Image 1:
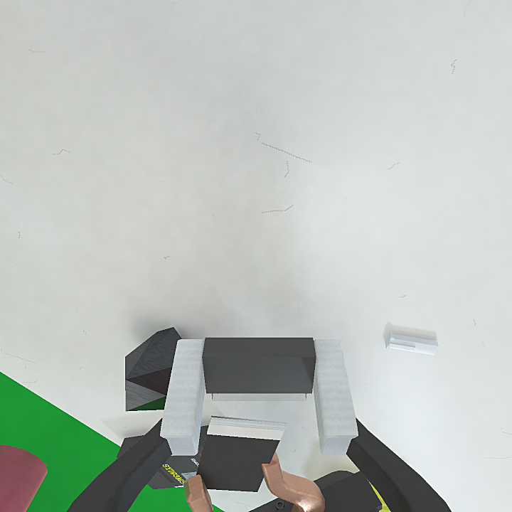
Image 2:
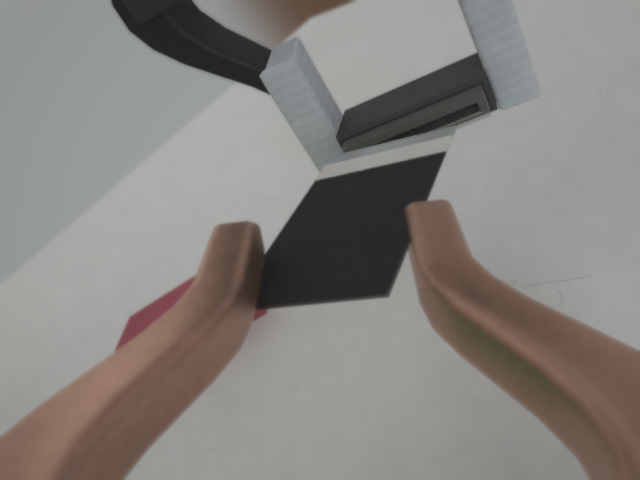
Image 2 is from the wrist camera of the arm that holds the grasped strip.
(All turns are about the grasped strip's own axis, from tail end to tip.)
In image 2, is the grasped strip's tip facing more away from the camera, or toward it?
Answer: Away
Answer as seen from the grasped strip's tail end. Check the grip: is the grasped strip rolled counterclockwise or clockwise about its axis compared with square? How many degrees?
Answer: Counterclockwise, 18 deg
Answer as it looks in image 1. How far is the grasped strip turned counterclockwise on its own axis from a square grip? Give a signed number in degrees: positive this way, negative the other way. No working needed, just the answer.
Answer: -18
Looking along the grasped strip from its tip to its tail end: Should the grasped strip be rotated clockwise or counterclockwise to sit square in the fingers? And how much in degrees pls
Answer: Counterclockwise, 18 deg
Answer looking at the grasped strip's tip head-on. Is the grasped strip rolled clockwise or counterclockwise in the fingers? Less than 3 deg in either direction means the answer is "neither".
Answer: Clockwise
